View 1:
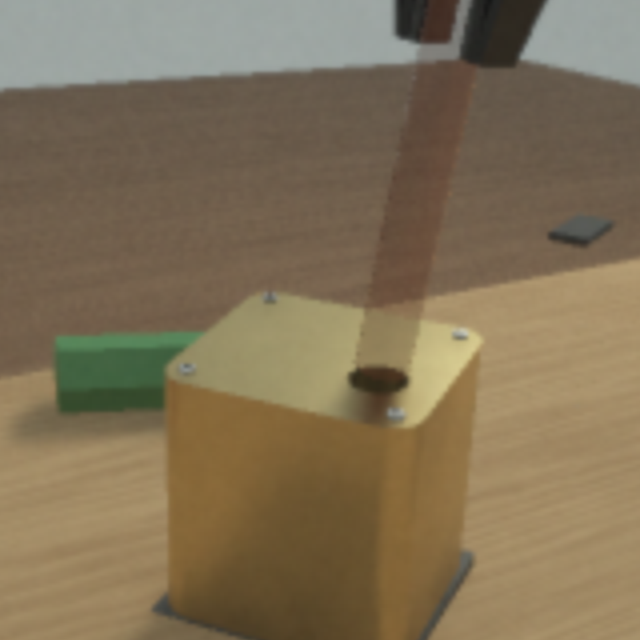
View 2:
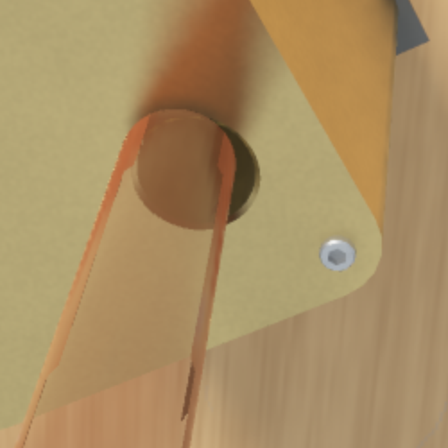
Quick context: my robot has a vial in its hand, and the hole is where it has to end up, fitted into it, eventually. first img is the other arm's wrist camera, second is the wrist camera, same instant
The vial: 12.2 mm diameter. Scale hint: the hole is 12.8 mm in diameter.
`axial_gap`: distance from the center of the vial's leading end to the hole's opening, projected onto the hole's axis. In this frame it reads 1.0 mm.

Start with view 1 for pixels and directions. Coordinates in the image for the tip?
x=381, y=370
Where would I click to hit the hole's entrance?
x=378, y=379
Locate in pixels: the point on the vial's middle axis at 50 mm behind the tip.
x=428, y=149
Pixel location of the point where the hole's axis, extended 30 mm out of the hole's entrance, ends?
x=386, y=250
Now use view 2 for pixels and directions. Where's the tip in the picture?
x=178, y=160
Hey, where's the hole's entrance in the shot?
x=195, y=174
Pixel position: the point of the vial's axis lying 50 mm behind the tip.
x=116, y=398
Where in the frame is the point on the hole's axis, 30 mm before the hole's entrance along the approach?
x=148, y=337
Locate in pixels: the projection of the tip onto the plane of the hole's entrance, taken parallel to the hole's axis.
x=179, y=155
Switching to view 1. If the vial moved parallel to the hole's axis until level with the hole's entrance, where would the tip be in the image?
x=380, y=374
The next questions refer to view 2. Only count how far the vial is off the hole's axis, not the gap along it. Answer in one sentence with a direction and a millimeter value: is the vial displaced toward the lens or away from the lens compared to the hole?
It is displaced 2 mm toward the lens.
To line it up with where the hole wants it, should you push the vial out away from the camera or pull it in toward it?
Push out
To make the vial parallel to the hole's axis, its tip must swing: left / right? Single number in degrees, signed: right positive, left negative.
1
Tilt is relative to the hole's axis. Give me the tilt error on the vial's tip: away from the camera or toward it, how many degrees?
Away from the camera, 8°
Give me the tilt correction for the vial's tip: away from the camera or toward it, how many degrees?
Toward the camera, 8°
